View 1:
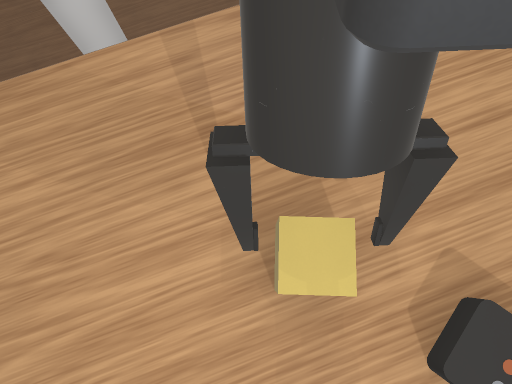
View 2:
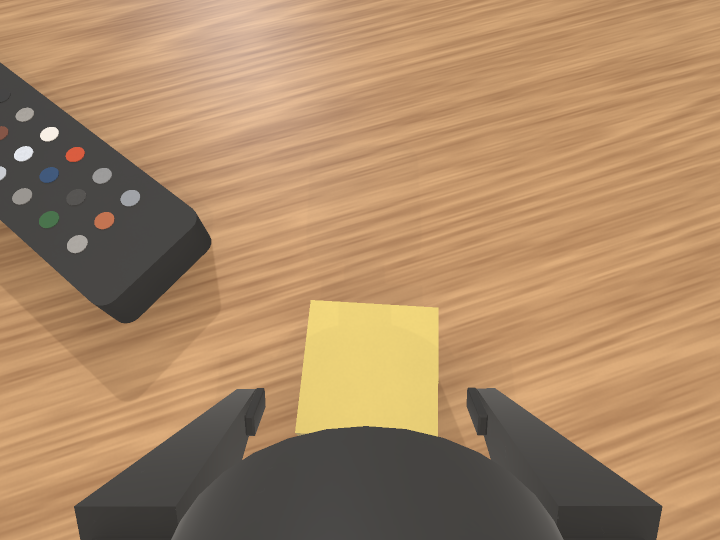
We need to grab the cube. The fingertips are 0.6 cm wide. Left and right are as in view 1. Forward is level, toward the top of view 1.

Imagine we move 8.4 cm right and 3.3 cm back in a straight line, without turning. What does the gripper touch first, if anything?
The cube
